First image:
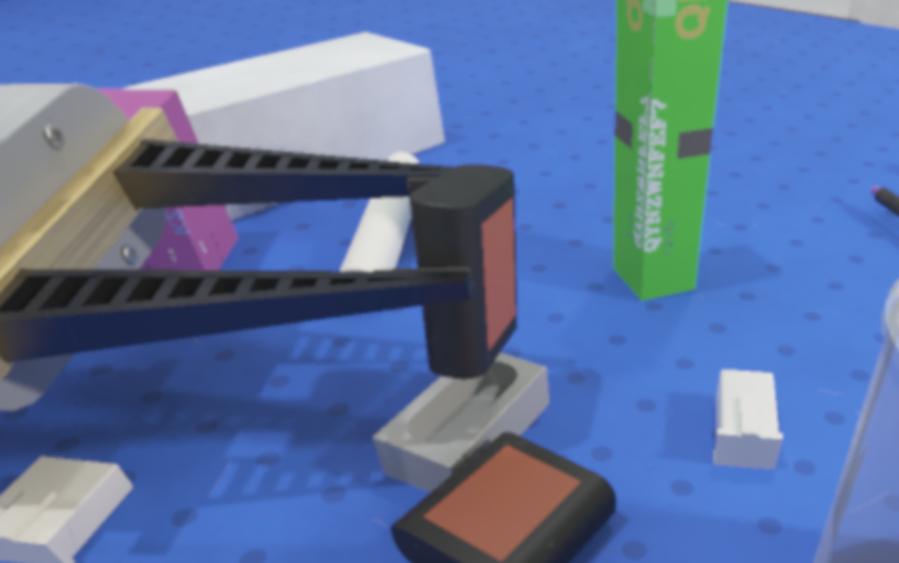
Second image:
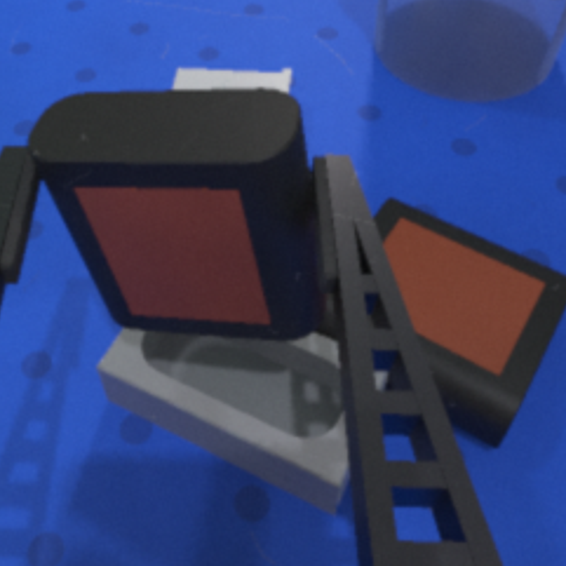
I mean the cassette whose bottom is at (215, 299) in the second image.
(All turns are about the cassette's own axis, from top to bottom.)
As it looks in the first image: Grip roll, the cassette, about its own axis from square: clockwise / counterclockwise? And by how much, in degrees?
Clockwise, 11 deg
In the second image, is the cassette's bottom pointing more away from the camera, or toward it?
Away
